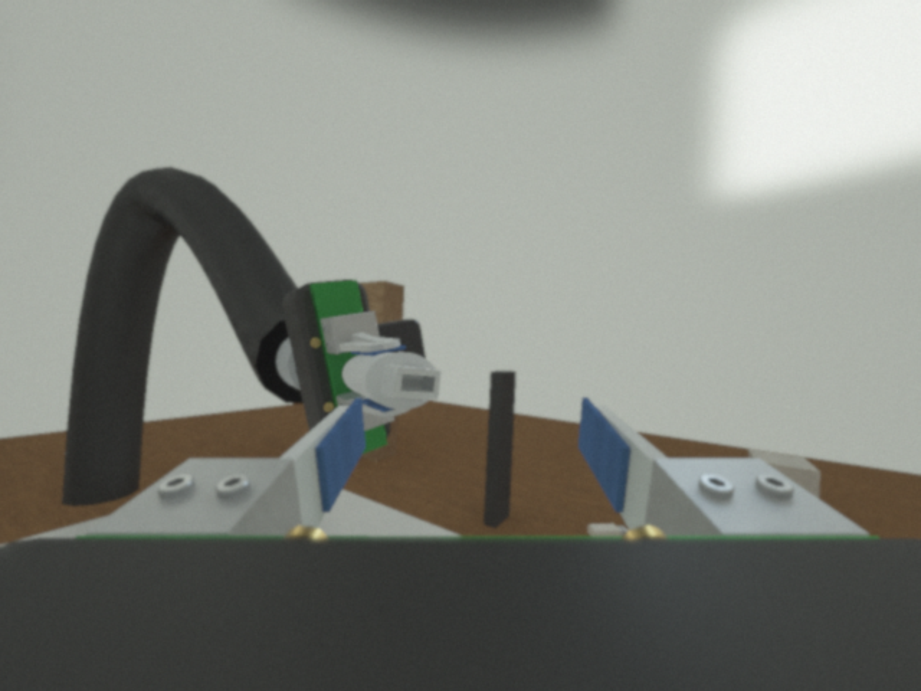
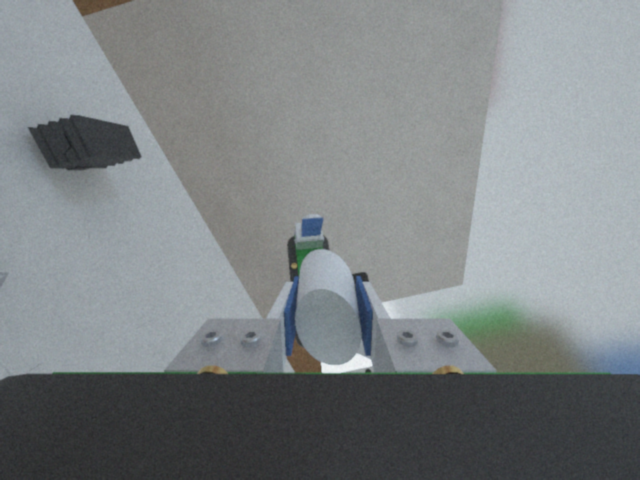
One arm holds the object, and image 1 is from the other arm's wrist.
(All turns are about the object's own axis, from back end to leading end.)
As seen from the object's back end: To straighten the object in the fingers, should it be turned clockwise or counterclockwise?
clockwise
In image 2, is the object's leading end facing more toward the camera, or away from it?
away
